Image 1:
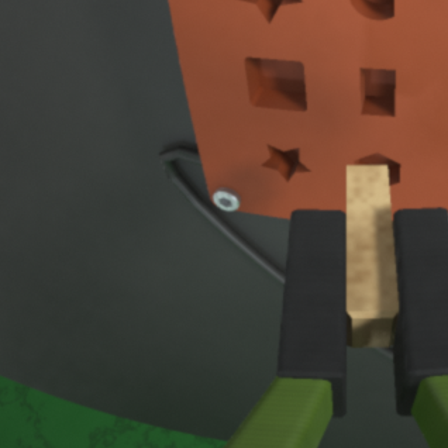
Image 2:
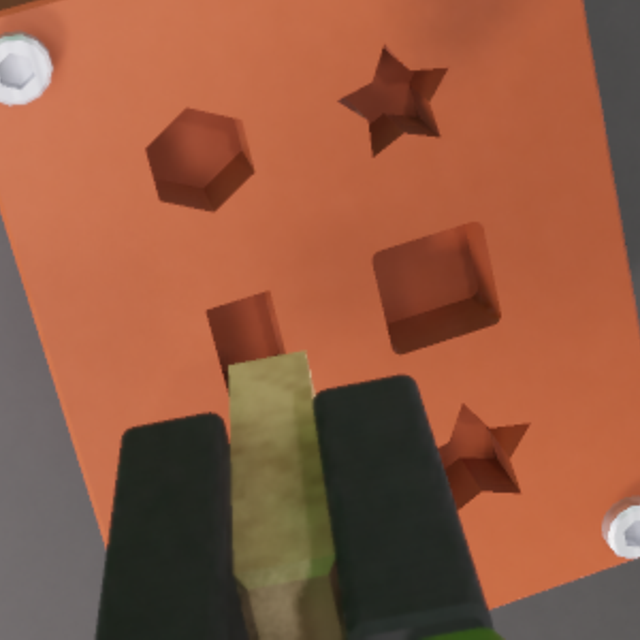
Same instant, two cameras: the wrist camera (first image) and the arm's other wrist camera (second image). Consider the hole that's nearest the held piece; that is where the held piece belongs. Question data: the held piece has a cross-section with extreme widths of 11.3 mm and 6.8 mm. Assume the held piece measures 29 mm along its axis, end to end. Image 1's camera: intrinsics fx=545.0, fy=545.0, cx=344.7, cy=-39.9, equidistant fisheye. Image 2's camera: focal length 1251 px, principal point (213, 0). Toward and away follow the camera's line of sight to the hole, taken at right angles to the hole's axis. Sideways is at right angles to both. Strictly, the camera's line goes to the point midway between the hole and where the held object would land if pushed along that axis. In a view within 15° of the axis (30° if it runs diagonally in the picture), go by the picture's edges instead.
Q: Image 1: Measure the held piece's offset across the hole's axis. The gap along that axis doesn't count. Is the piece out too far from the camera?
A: Yes

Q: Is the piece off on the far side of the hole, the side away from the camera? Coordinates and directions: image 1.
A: Yes

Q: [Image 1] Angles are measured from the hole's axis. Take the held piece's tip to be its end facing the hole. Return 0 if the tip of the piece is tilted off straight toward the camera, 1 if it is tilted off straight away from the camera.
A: 0

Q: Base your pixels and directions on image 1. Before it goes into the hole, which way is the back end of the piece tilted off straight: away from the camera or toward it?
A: The back end is tilted 2° away from the camera.

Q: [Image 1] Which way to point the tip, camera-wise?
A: Away from the camera.

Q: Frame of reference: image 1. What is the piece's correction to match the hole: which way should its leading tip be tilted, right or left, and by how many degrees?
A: Right, 10 degrees

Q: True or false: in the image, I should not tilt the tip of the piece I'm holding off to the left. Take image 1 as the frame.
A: True

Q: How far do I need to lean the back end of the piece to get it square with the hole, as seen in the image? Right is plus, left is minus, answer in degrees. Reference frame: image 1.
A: -10°

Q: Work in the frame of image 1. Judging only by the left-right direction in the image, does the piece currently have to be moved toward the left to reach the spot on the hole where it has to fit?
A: Yes

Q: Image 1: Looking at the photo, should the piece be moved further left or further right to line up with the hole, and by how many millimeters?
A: Further left, 1.2 mm
